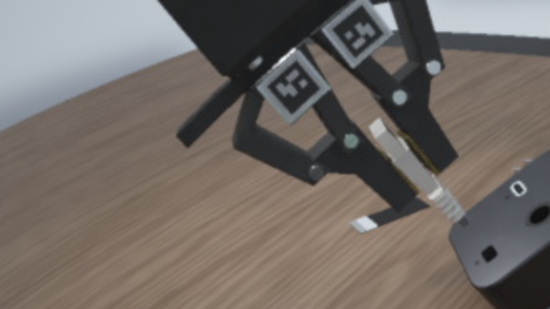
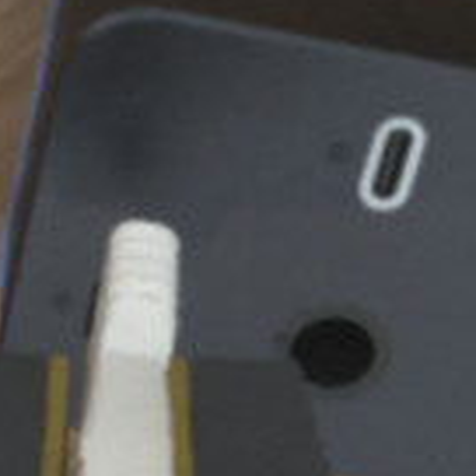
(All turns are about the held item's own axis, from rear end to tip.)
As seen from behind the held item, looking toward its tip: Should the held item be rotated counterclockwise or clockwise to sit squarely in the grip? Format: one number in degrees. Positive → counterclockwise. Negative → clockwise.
8.9

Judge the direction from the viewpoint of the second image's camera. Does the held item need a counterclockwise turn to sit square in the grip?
Yes

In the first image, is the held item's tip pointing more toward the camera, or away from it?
Away
